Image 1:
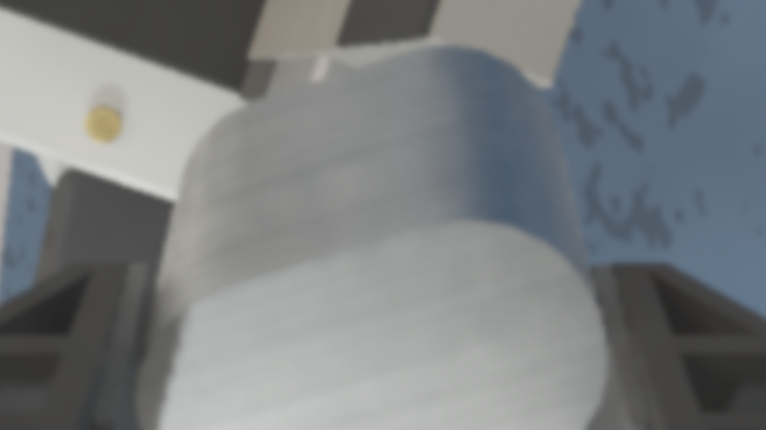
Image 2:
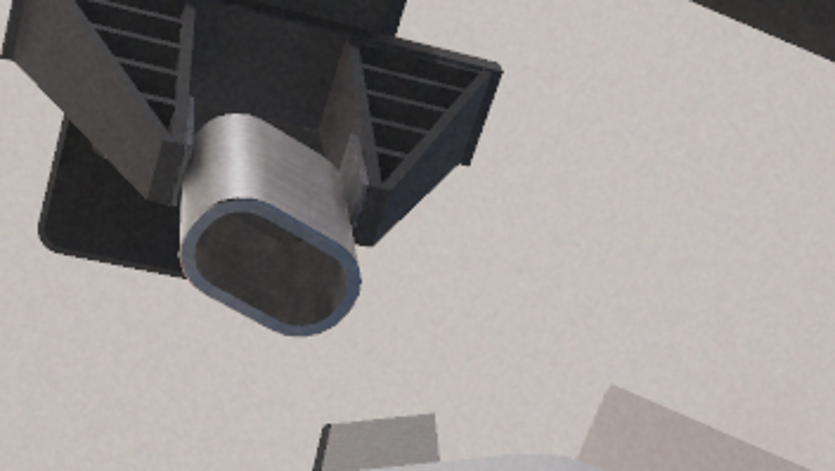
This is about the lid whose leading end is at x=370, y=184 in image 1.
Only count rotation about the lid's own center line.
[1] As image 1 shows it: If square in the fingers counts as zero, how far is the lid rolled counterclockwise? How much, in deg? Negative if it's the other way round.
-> 19
